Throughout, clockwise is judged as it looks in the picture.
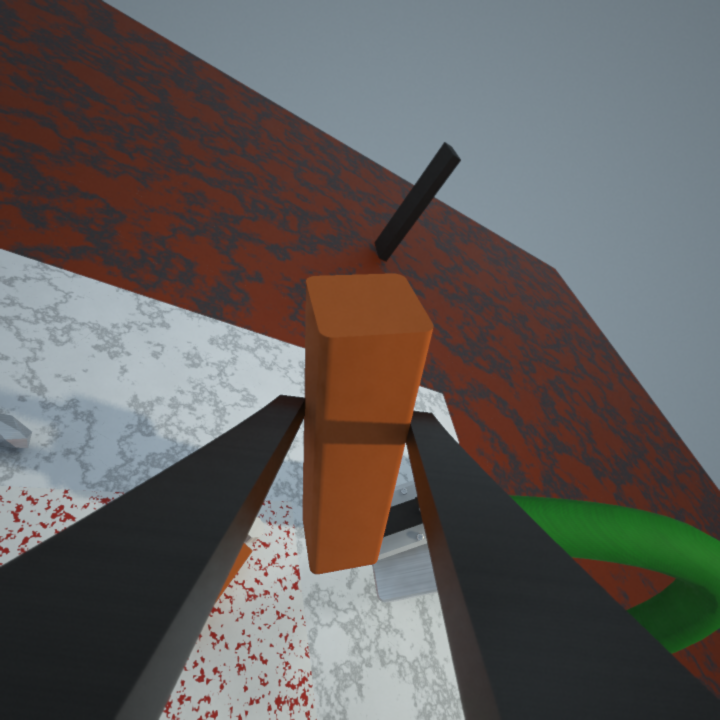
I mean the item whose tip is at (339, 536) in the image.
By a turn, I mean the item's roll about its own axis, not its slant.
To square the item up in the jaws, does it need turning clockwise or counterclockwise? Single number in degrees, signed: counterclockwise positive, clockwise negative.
-17
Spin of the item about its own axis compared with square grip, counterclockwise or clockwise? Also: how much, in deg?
counterclockwise, 17°
